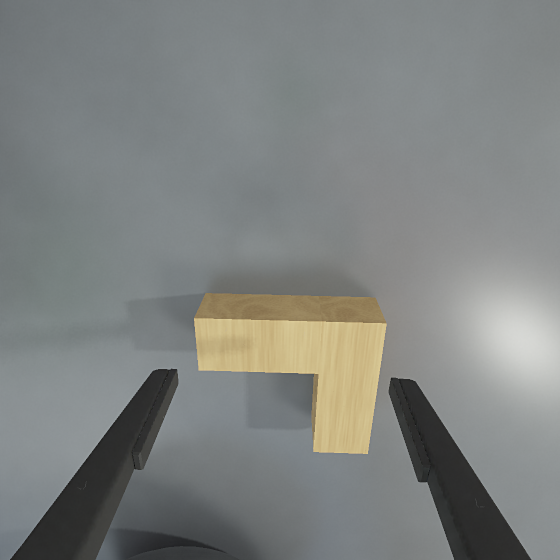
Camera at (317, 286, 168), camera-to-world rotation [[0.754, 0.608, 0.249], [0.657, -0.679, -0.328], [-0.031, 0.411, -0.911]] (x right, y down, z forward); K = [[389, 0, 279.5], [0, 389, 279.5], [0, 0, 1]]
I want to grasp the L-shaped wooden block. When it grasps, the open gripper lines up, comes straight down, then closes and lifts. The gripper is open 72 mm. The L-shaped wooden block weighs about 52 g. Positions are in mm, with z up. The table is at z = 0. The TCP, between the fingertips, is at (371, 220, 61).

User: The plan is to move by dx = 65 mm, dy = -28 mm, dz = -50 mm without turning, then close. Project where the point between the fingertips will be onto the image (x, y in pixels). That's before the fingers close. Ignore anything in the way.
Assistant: (343, 416)

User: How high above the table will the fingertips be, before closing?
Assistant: 10 mm

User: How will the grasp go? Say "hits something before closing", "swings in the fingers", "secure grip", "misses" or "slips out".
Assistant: secure grip
